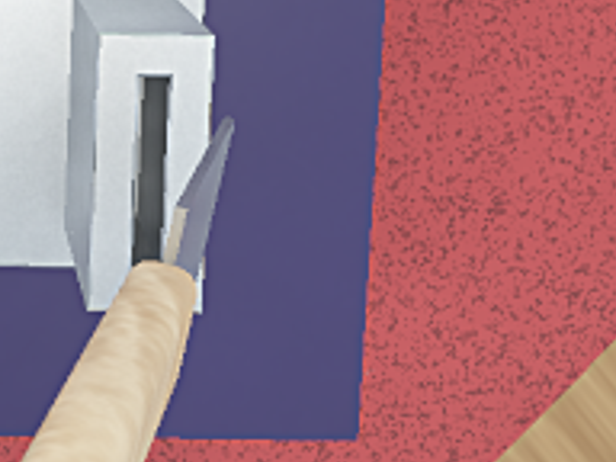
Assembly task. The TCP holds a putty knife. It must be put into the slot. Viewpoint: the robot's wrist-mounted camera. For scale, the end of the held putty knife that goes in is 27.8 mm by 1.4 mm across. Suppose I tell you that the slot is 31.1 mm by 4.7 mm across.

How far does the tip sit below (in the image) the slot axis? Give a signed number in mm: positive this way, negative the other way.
-1.3

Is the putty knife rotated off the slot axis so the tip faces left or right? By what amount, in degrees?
right, 14 degrees

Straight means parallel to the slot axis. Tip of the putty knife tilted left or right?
Right

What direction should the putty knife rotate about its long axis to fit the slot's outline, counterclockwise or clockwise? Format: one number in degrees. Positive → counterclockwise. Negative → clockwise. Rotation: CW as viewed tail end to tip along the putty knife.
10

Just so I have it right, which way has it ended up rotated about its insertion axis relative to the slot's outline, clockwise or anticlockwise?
Clockwise

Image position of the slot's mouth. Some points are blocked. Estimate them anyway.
(150, 175)

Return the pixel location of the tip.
(213, 199)

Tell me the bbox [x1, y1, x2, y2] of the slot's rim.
[131, 76, 169, 272]

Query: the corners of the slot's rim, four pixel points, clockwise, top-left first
(139, 76), (169, 77), (161, 272), (131, 271)

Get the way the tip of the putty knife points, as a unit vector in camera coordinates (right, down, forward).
[0.20, -0.17, 0.96]

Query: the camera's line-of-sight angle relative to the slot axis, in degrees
13 degrees

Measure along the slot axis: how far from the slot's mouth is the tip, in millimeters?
Unclear from nearly end-on: roughly 0 to 29 mm. A look from the side would help.

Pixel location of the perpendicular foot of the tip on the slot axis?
(167, 208)

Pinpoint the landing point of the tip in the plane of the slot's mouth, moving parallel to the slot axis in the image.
(193, 166)
